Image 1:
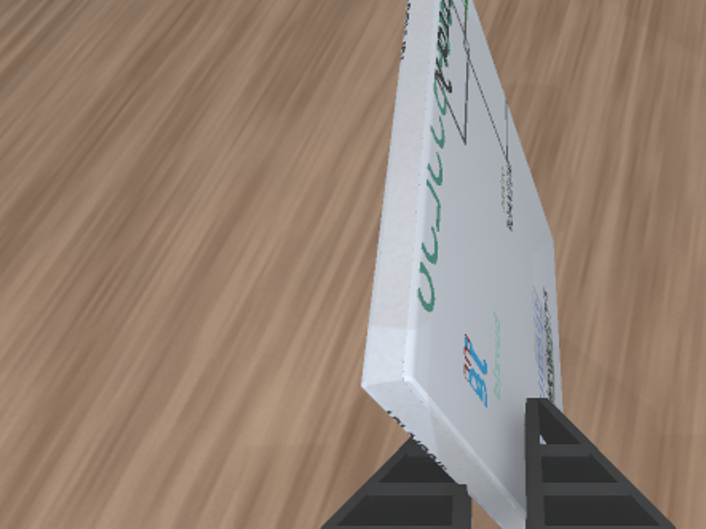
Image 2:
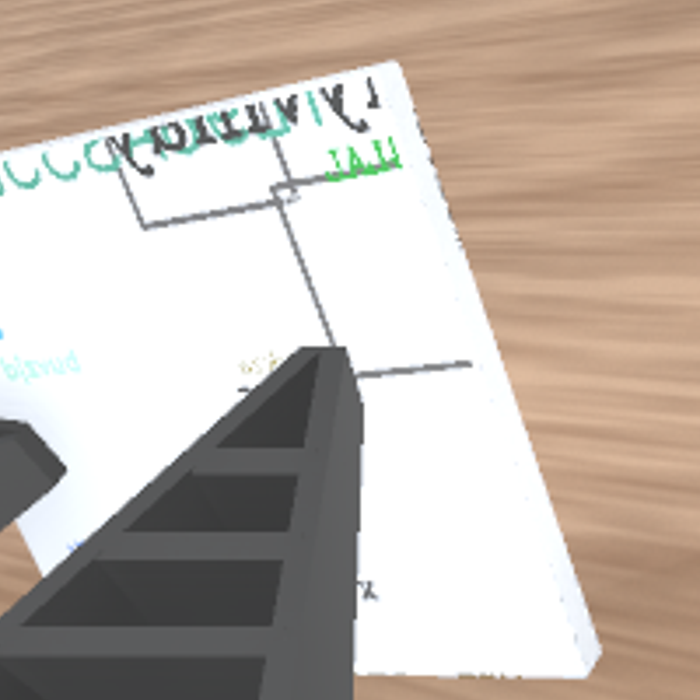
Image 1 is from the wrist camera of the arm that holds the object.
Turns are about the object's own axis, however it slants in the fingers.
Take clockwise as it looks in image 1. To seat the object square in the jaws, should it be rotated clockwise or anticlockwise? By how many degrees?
clockwise, 17.0 degrees
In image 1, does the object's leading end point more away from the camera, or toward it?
away
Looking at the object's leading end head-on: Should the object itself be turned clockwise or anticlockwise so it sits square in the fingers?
anticlockwise
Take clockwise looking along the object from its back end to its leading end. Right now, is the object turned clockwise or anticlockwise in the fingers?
anticlockwise
